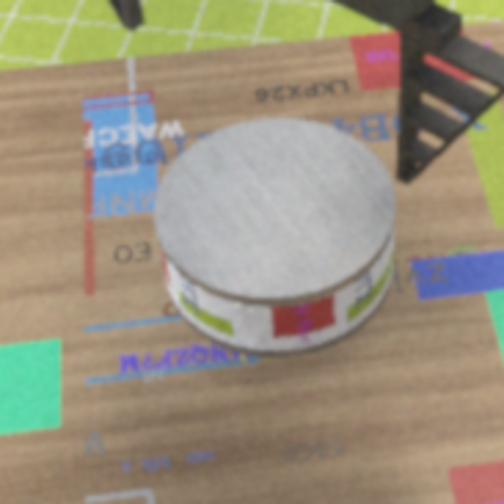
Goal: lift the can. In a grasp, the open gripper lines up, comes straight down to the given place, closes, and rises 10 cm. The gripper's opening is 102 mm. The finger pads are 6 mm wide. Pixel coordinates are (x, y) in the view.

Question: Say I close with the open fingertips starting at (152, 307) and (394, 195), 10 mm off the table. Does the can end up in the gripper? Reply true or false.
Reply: true
